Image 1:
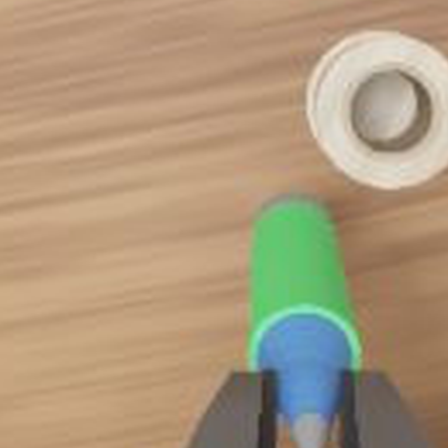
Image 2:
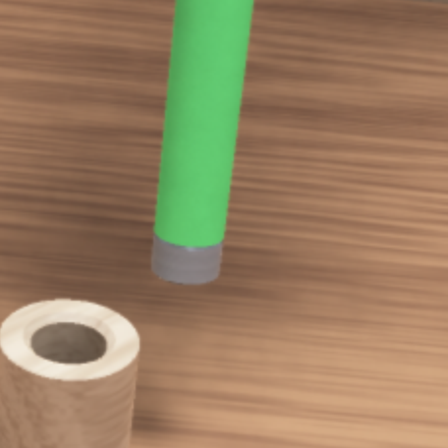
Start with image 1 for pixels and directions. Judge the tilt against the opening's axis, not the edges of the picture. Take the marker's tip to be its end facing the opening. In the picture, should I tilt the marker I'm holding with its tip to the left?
No
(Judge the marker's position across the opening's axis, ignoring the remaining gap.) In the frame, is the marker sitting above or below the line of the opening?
Below
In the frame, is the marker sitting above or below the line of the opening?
Below
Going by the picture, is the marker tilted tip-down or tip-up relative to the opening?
tip-up
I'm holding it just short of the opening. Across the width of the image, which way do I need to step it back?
To the right.
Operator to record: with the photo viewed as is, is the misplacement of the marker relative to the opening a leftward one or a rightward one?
Leftward
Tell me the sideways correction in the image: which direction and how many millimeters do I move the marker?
Right, 24 mm
